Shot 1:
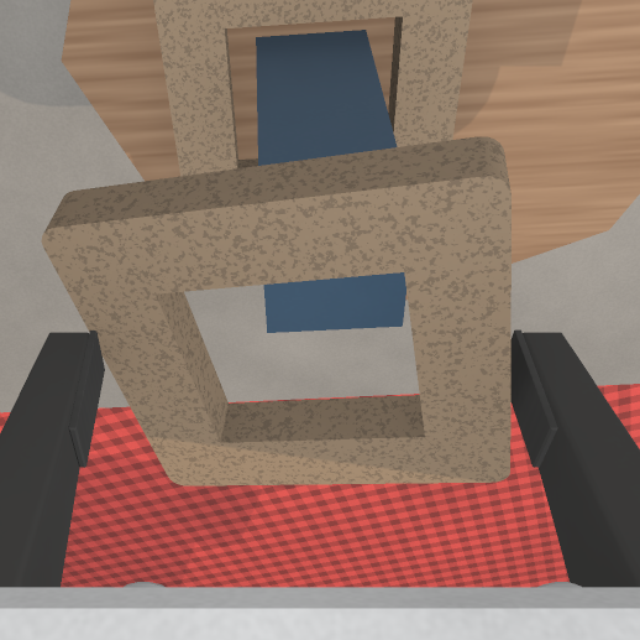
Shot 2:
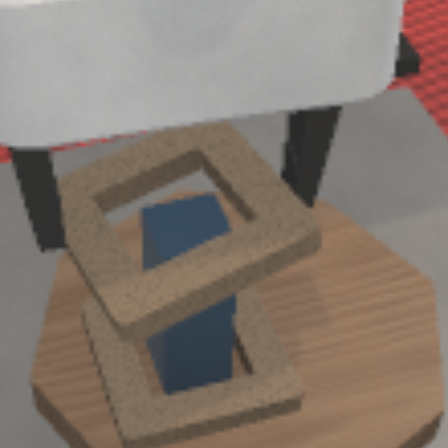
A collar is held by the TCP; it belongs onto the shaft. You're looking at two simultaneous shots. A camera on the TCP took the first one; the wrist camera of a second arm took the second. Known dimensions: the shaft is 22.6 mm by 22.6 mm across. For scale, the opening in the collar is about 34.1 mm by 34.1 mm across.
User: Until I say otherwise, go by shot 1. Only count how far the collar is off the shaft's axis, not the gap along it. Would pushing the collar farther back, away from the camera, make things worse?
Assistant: Yes

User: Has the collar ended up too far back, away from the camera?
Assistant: Yes

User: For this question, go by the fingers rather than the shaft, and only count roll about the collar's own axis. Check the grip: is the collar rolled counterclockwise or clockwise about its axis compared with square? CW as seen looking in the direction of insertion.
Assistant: counterclockwise

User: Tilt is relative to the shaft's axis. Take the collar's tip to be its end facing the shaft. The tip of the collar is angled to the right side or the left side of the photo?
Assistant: It is angled to the right side.

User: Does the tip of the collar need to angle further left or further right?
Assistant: Further left

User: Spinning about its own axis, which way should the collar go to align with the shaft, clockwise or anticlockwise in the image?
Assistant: It should go clockwise.
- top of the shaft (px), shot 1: [335, 278]
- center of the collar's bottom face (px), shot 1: [304, 328]
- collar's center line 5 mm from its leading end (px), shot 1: [301, 351]
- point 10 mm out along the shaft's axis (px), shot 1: [341, 322]
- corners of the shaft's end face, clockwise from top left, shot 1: [259, 223], [415, 214], [402, 326], [267, 333]
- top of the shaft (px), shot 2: [189, 225]
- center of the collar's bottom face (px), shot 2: [176, 228]
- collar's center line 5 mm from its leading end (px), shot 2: [174, 215]
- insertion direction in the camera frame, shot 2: [0.02, 0.65, 0.76]
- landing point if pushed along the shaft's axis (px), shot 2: [176, 241]
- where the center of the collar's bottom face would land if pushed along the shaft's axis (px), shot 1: [302, 305]
